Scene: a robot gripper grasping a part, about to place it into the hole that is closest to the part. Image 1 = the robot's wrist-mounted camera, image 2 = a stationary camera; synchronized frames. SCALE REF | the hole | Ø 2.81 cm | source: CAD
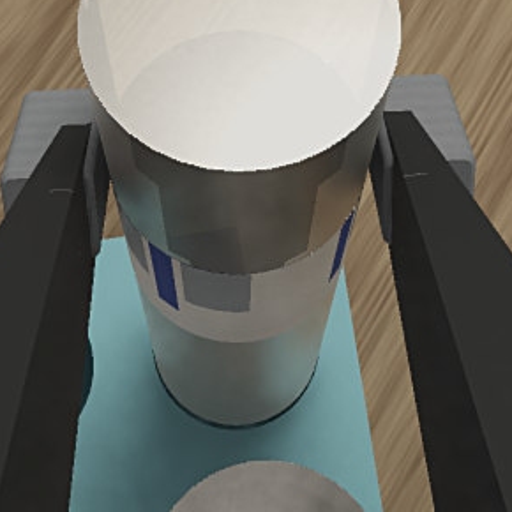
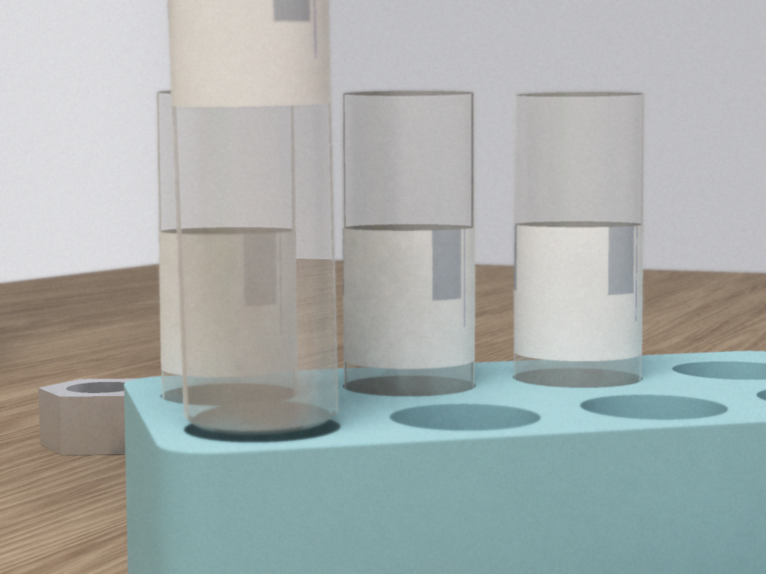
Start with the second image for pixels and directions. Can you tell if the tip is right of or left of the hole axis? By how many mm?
Left, 0.1 mm

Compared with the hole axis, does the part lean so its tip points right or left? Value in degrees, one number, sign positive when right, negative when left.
1

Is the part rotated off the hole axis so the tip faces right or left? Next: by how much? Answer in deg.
Right, 1°

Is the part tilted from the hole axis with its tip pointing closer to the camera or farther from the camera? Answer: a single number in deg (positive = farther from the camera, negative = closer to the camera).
3

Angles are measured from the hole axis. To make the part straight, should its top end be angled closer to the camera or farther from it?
It should be angled farther from the camera.
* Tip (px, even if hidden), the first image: (236, 339)
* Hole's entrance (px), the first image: (236, 341)
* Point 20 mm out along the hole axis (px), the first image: (233, 317)
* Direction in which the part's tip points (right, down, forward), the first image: [-0.02, 0.51, 0.86]
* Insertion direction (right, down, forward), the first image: [0.00, 0.46, 0.89]
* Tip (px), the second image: (261, 417)
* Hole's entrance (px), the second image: (262, 427)
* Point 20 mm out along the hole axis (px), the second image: (261, 316)
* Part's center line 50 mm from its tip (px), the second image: (253, 136)
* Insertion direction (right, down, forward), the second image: [0.00, 1.00, 0.09]
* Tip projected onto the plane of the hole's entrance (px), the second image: (261, 427)
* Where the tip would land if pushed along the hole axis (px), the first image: (236, 341)
